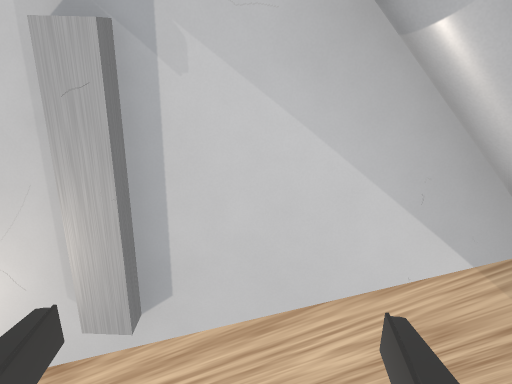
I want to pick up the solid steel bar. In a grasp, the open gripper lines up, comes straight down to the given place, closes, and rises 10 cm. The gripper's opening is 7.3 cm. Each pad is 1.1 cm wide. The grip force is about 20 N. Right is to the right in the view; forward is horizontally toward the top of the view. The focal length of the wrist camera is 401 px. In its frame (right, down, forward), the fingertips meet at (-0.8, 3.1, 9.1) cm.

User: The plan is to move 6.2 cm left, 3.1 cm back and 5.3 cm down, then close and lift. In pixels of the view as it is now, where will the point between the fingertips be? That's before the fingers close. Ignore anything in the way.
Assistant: (75, 295)

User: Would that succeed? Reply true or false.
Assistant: false
